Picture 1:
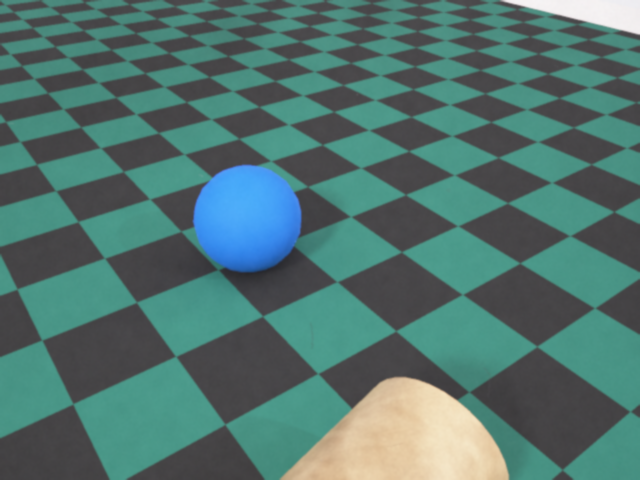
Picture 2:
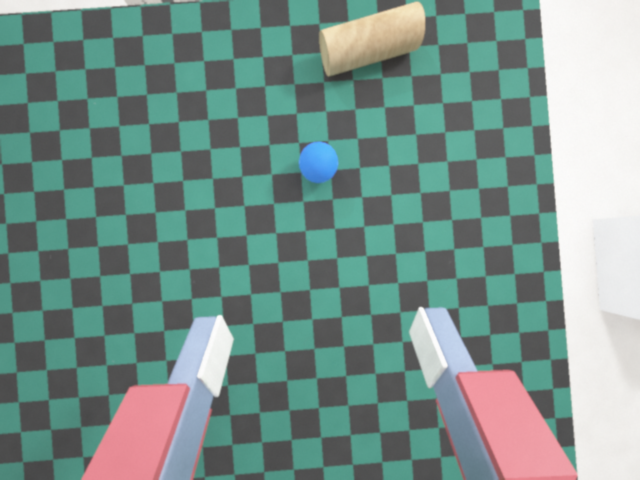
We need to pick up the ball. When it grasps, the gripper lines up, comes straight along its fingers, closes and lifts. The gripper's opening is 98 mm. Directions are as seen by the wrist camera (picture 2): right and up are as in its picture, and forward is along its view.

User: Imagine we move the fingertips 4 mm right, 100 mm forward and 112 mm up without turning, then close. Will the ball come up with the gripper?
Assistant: Yes

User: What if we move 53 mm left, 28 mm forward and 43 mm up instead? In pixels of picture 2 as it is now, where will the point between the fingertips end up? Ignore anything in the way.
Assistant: [238, 242]

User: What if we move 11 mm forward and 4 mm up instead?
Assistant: [321, 310]

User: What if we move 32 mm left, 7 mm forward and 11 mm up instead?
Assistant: [264, 299]
